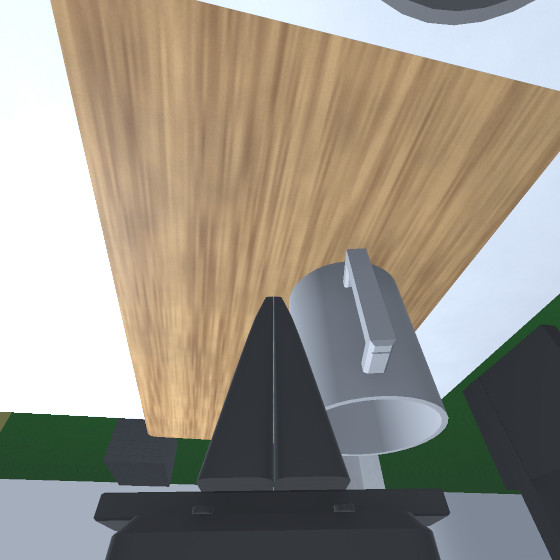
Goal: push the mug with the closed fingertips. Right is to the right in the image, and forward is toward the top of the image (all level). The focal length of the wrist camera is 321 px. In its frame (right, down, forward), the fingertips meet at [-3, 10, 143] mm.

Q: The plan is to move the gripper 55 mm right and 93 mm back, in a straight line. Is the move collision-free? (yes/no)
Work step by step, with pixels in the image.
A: Path of the gripper's tip: [273, 301] to [359, 397]
Height above the table: 79 mm to 79 mm
After 52 mm, a finger hits the mug at [343, 401].
Answer: no

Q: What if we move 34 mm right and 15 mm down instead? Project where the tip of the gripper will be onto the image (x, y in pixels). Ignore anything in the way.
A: [345, 277]

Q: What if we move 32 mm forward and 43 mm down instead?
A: [272, 187]

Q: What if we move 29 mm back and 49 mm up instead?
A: [274, 442]

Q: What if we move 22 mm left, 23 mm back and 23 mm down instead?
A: [234, 298]

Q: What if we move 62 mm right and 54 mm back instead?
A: [384, 364]

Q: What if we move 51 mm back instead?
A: [274, 362]

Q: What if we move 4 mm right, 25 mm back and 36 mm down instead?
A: [280, 284]

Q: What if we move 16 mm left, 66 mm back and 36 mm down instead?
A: [250, 327]
